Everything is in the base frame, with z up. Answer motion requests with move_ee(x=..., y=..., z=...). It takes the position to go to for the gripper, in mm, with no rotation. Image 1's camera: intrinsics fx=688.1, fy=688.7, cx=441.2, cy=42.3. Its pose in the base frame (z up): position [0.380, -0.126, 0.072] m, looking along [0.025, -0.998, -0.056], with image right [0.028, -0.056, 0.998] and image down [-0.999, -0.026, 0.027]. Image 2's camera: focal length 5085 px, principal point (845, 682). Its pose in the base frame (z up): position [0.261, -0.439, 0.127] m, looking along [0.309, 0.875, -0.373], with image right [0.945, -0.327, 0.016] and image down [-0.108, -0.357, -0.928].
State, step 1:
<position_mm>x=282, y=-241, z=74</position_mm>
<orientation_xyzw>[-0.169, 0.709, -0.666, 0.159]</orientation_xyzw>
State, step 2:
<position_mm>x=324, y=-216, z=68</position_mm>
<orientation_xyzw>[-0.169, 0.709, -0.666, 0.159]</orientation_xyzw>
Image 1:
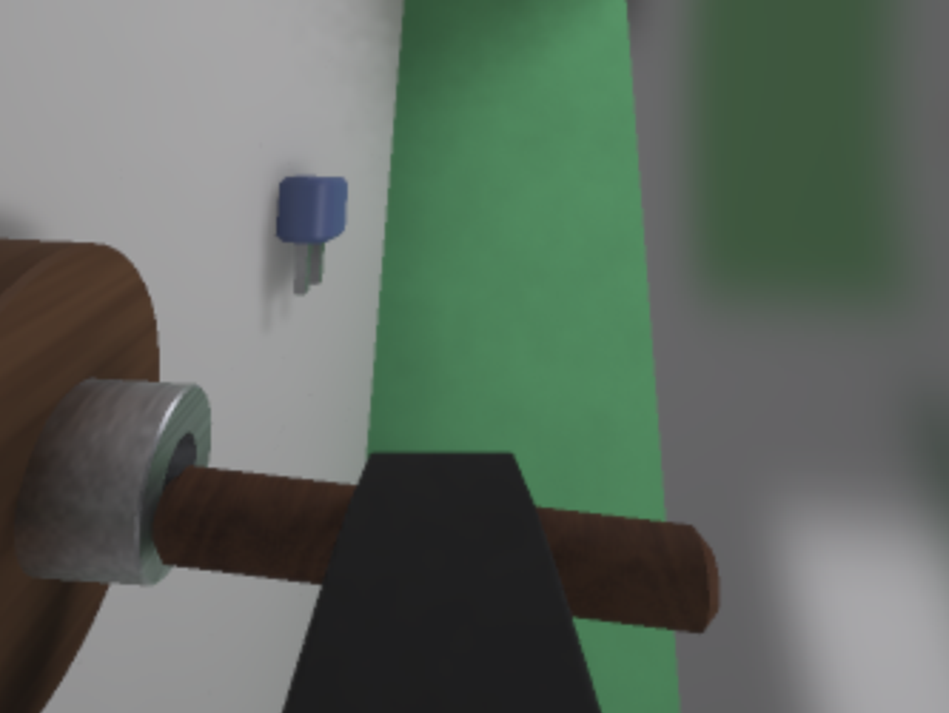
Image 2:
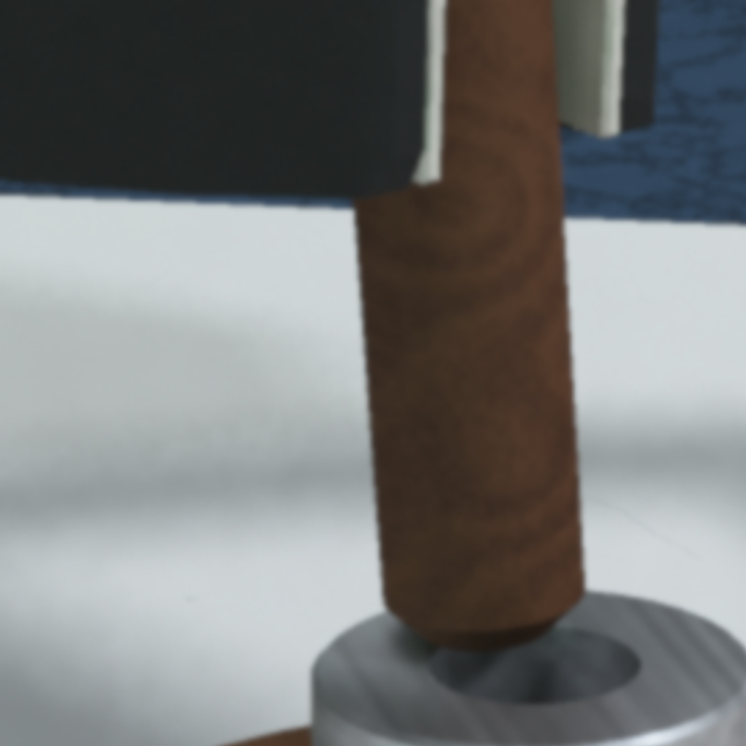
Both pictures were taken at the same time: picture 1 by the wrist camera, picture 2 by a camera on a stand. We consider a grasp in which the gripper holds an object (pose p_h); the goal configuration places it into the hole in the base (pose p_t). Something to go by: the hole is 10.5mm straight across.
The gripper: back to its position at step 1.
move_ee(x=282, y=-241, z=74)
